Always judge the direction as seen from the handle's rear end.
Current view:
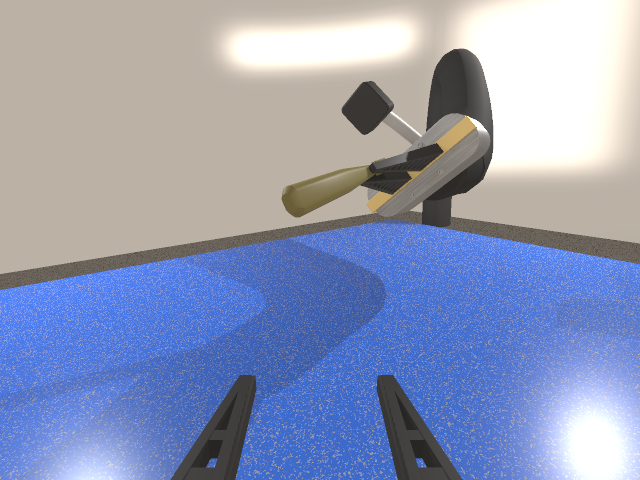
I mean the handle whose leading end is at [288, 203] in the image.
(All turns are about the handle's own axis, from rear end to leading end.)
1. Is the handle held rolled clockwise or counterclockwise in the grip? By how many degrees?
Counterclockwise, 19°
